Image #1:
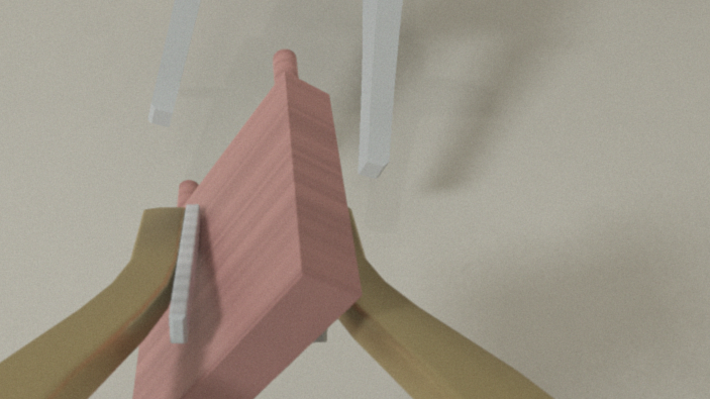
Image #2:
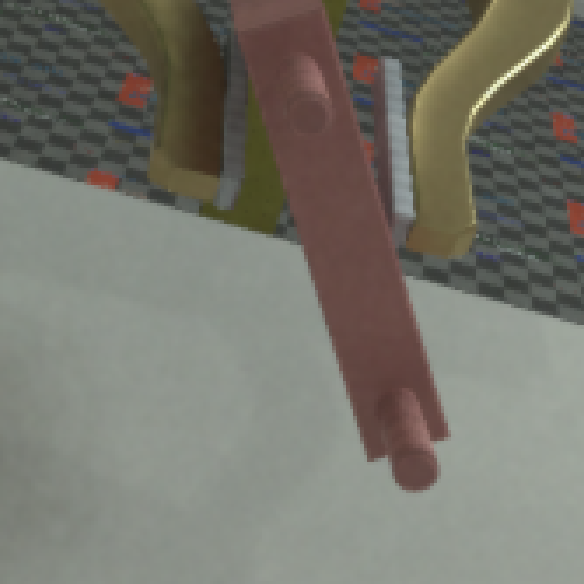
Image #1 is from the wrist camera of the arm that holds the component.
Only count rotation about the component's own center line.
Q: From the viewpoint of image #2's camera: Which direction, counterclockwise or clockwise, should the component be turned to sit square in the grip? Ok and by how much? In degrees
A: Clockwise, 32°

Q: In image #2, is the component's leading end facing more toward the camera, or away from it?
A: Toward

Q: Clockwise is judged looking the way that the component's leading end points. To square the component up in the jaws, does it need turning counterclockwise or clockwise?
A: Counterclockwise
